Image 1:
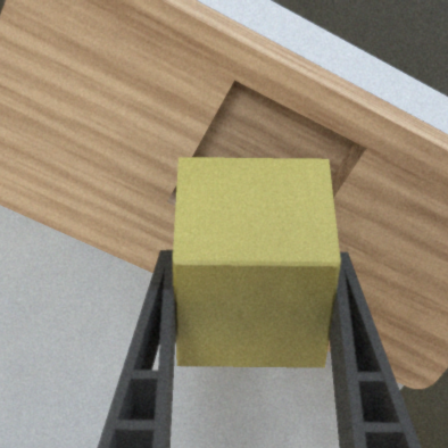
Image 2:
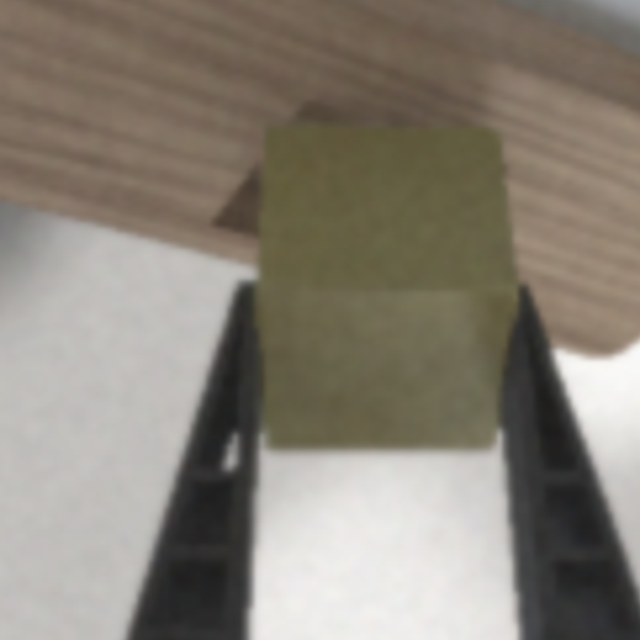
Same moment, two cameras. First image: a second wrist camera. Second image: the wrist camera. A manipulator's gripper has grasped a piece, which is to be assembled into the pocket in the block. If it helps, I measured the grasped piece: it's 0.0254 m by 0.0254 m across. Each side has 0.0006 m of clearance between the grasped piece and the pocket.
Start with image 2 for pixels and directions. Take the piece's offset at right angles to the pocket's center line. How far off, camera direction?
4.5 mm too close to the camera.
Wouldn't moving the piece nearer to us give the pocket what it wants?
No
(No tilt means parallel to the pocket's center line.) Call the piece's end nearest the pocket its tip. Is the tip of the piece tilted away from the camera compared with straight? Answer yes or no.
yes
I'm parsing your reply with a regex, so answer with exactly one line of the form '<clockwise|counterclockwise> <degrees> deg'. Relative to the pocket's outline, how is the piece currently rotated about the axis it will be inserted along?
counterclockwise 27 deg
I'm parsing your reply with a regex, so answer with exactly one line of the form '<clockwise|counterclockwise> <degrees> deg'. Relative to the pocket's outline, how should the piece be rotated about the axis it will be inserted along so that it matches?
clockwise 27 deg
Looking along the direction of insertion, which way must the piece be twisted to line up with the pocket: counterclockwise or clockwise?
clockwise
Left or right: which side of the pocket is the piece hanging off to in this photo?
right
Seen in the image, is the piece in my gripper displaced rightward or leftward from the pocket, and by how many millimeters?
Rightward, 2.6 mm
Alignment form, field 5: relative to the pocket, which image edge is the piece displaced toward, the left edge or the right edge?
Right edge
